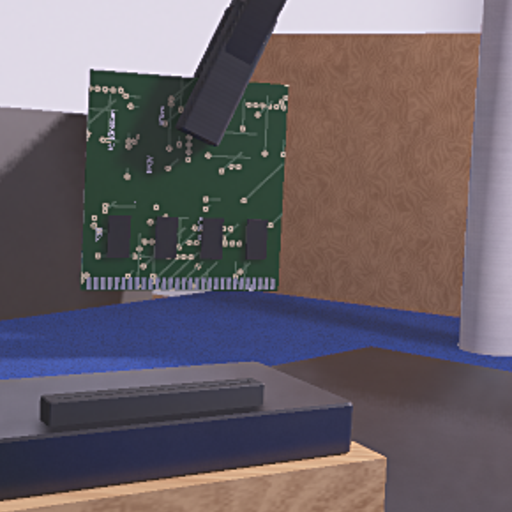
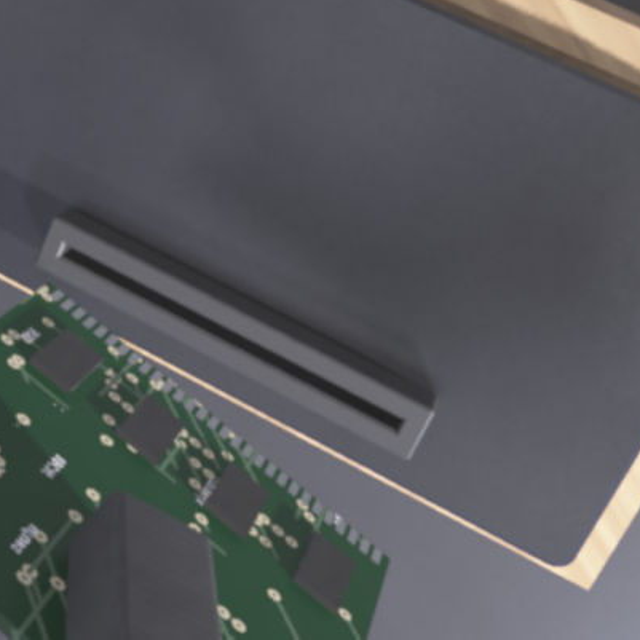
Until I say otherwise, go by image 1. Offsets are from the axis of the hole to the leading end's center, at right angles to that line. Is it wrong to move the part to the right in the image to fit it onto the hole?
Yes

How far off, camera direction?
2.2 mm too far from the camera.
